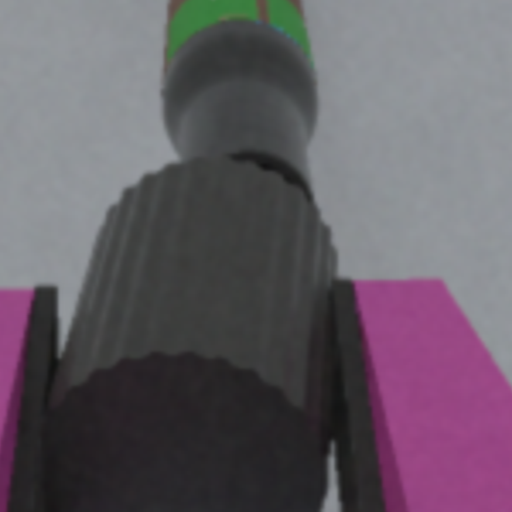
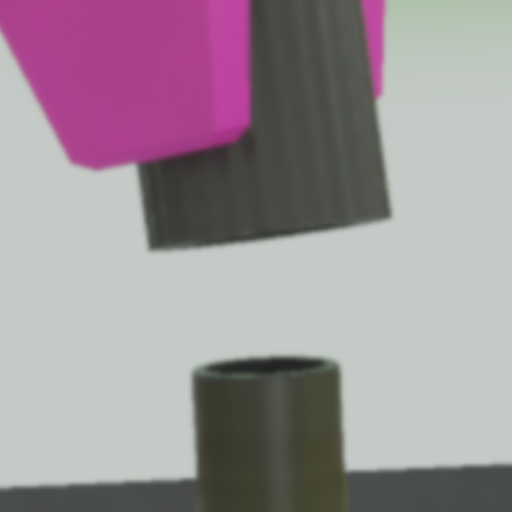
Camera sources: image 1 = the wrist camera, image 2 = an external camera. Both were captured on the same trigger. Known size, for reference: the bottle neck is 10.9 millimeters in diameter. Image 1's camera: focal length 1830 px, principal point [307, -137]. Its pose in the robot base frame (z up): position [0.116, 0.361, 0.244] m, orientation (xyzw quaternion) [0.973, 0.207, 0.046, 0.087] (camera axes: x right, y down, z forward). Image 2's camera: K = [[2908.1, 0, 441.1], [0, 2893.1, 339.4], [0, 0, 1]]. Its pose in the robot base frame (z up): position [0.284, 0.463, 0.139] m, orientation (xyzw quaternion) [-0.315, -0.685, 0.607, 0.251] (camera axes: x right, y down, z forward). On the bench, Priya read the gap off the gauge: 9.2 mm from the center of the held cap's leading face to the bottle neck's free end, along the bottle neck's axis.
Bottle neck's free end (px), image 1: [246, 216]
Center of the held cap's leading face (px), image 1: [216, 266]
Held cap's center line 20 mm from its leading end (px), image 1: [187, 436]
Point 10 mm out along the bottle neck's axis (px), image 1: [249, 268]
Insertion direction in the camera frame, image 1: [-0.05, -0.19, 0.98]
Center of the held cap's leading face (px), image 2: [270, 235]
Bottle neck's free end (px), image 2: [265, 365]
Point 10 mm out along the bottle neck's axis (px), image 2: [259, 228]
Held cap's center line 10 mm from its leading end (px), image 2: [251, 99]
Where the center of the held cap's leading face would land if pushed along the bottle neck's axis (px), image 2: [276, 360]
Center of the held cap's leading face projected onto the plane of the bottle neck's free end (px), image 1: [215, 218]
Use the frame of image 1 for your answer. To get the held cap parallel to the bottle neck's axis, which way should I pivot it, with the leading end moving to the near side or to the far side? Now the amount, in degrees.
Far side, 8 degrees
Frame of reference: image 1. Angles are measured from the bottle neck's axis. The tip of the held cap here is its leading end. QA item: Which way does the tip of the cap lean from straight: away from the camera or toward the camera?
The tip leans 8° toward the camera.
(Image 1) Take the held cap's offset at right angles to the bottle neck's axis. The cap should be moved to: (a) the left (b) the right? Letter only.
b
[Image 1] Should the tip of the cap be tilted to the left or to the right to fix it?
The tip should be tilted to the left.
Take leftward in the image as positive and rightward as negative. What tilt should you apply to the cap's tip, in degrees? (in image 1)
6°
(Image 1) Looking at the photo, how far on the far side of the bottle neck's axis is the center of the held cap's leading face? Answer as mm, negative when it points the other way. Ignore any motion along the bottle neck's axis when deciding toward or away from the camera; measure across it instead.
0
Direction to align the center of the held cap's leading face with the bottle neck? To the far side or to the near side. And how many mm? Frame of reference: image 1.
0 mm
